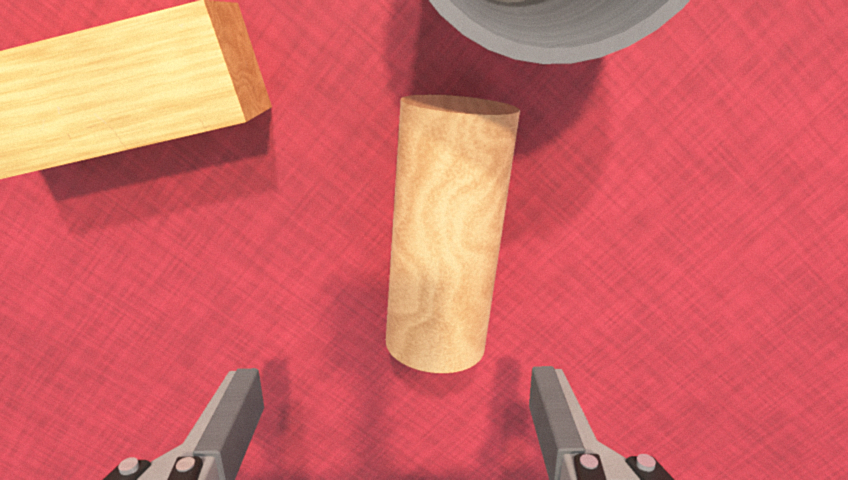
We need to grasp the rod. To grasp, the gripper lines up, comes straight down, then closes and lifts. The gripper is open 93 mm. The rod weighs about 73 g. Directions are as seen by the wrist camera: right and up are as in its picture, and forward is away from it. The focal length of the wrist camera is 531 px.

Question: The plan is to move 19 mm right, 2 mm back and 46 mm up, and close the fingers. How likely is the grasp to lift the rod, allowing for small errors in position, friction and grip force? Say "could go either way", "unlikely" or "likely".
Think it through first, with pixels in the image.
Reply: Open fingertips: (316, 256) and (587, 254)
Their height above the table: 38 mm
Way in: clear.
The fingers overlap it by 2 mm from their tips.
They meet a corner or a slope.
That's too steep for friction to hold.
Answer: unlikely

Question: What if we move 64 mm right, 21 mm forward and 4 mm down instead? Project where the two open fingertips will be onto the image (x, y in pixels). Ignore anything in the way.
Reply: (444, 383) and (684, 381)
